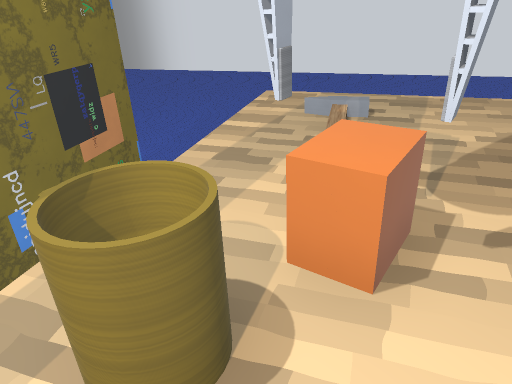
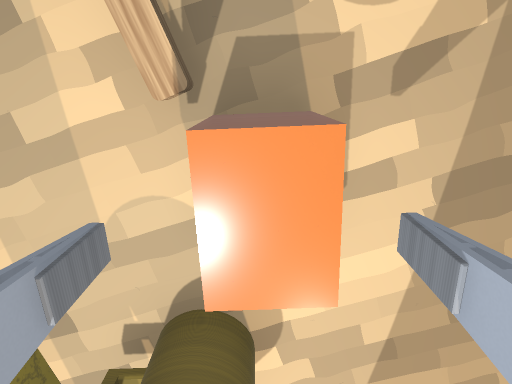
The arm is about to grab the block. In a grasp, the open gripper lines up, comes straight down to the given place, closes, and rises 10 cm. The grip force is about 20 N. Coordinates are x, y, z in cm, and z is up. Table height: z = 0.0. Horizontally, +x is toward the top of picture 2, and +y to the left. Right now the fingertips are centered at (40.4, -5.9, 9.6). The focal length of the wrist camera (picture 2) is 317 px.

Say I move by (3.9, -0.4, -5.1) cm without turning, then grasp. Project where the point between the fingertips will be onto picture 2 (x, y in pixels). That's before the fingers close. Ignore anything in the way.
(262, 109)

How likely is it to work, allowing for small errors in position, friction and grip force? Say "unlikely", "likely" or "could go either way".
could go either way
